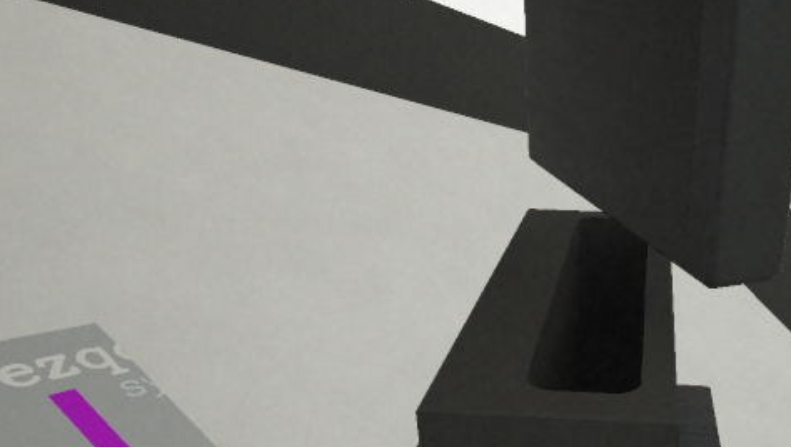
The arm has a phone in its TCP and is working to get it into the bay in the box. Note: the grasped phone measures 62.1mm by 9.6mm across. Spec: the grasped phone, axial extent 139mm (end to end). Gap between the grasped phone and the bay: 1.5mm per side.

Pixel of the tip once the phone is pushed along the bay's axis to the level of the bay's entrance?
x=624, y=283
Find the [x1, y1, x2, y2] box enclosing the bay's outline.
[522, 216, 648, 394]
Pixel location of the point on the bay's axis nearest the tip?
x=603, y=207
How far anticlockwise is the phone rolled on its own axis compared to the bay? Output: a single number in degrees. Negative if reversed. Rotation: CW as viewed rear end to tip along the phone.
+26
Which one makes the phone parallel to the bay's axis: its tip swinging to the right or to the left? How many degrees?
0°
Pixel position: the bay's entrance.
x=601, y=282
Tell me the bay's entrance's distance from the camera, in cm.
11.0 cm
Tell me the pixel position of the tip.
x=627, y=208
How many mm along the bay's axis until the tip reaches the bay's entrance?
11 mm
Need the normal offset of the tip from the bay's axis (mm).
3
